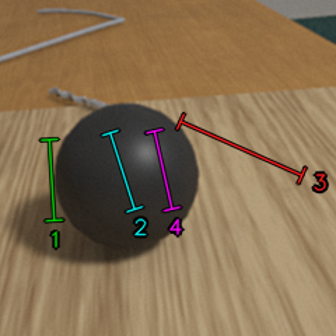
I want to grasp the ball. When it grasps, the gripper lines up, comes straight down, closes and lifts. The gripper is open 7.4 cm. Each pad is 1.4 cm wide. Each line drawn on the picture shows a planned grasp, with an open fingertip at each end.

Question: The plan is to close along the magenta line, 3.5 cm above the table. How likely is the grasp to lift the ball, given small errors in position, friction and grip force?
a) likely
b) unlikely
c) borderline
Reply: a
